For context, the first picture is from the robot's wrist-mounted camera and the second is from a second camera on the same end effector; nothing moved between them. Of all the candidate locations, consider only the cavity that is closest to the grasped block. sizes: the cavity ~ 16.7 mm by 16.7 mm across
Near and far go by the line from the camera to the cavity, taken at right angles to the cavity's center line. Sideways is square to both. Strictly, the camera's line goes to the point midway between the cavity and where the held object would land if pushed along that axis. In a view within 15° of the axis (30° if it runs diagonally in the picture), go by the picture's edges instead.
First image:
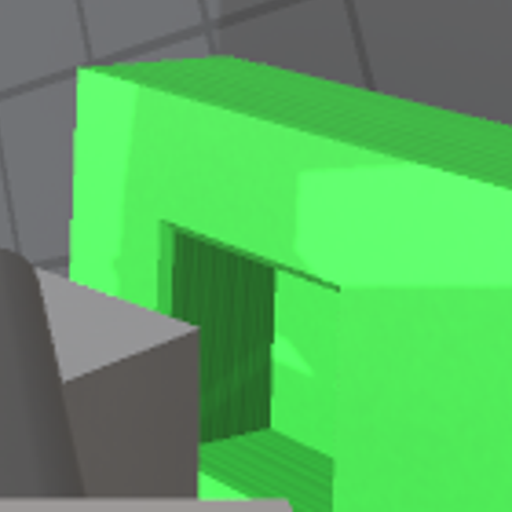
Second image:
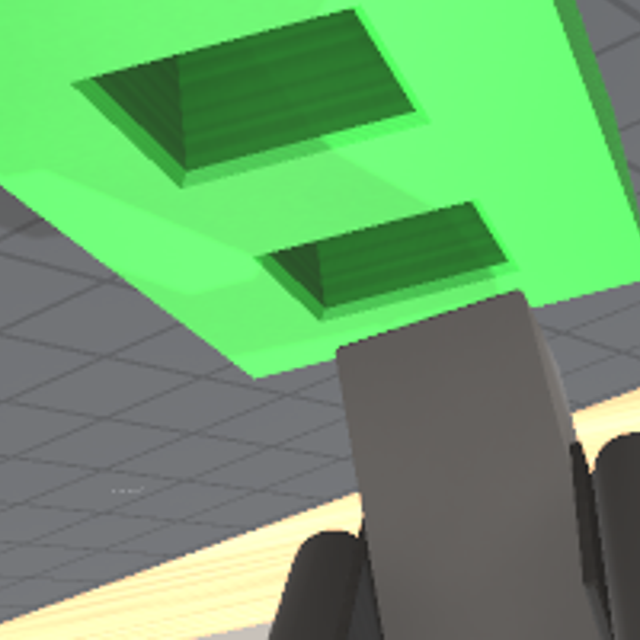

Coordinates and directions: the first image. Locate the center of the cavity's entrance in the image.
[240, 378]
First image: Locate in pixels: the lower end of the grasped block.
[119, 402]
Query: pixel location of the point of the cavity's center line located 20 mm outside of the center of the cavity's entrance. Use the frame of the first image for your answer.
[21, 426]
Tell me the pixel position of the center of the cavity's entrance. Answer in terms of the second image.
[394, 264]
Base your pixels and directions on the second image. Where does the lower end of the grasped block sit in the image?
[450, 353]
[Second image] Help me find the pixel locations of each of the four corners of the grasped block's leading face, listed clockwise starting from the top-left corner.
[340, 345], [516, 288], [550, 360], [389, 412]
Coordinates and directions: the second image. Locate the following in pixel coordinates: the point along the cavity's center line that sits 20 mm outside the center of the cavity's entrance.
[433, 515]
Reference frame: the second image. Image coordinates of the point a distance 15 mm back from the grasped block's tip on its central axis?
[490, 532]
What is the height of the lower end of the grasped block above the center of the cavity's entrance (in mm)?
7 mm
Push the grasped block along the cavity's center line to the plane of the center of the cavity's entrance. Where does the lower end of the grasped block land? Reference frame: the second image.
[437, 277]
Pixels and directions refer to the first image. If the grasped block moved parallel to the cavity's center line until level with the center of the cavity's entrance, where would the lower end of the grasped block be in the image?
[187, 388]
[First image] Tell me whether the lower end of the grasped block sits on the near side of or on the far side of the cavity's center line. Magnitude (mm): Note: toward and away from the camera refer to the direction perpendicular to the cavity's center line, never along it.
far side, 6 mm
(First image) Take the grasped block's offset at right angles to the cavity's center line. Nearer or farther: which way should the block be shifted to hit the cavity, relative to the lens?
Nearer
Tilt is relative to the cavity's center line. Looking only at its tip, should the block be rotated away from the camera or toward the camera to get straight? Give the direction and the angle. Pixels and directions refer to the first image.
Toward the camera, 5°
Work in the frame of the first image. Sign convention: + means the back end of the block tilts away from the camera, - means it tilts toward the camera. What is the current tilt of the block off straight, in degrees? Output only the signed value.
-5
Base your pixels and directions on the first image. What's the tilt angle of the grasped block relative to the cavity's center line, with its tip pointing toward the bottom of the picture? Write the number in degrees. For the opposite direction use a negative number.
-7
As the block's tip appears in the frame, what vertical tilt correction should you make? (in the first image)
Tip tilted down
